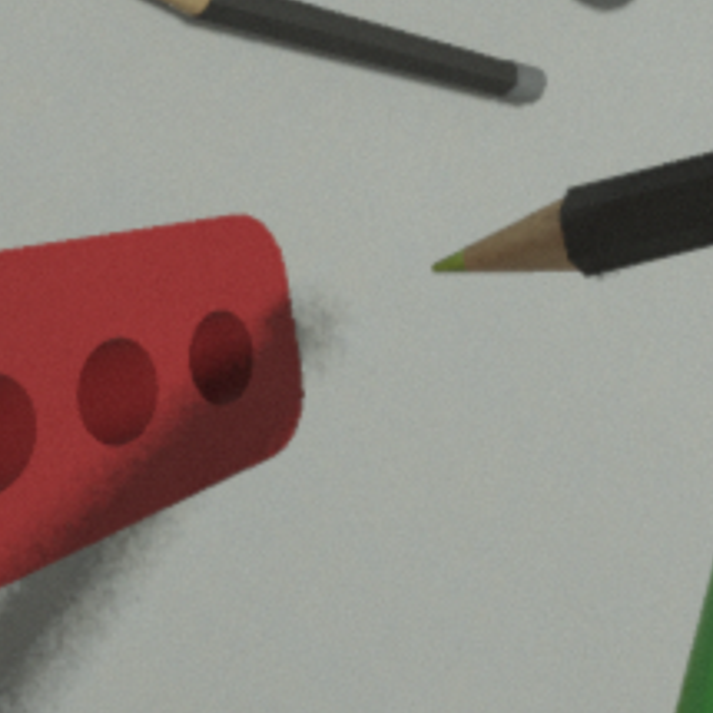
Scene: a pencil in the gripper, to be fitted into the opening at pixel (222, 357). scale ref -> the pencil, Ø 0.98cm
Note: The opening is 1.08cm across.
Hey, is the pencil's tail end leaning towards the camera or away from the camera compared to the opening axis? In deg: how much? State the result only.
Away, 2°
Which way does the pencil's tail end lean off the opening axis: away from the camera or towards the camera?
Away
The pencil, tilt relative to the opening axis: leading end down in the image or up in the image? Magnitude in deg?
Down, 1°
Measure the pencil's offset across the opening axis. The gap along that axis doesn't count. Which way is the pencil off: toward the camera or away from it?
Toward the camera, 8.7 mm.
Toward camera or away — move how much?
8.7 mm away from the camera.
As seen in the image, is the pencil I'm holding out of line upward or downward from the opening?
upward
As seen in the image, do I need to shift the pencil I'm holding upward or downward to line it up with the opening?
downward
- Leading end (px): (433, 268)
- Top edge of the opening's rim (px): (216, 310)
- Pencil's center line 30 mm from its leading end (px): (704, 200)
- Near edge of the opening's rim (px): (189, 365)
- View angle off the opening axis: 54°
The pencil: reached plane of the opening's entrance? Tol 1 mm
No
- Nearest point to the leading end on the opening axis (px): (478, 299)
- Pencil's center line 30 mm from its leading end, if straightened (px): (702, 207)
